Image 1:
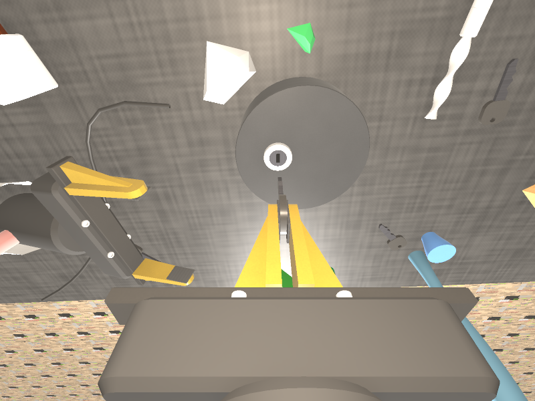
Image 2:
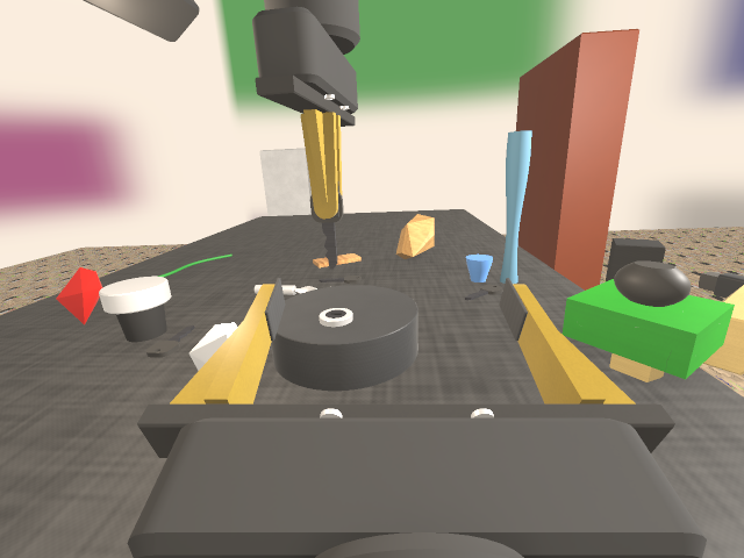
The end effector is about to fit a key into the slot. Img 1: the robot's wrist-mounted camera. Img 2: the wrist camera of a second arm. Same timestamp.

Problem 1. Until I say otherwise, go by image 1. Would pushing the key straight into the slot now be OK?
Yes. It's lined up and straight, so guide it straight in.

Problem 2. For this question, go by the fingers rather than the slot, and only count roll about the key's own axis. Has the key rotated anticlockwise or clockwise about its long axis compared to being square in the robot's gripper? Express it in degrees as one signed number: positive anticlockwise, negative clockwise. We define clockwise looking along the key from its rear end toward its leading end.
0

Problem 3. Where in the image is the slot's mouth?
[278, 158]

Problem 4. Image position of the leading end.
[279, 178]

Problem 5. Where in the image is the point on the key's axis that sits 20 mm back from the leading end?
[281, 196]

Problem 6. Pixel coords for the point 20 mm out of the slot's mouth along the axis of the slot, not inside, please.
[279, 171]

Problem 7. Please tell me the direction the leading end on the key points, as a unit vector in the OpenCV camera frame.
[0.00, -0.58, 0.82]

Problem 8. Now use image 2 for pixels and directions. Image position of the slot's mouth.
[335, 313]

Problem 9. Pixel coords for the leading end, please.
[332, 268]

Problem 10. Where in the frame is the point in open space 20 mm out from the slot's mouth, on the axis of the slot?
[333, 283]

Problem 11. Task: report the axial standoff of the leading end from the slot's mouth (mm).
29.7

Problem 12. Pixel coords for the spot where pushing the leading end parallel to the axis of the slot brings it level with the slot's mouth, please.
[335, 313]

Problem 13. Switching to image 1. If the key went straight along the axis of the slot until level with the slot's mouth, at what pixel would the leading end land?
[278, 158]

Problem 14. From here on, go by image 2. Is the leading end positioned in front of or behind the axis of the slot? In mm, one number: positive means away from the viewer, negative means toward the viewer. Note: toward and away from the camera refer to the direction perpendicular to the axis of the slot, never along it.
0.0
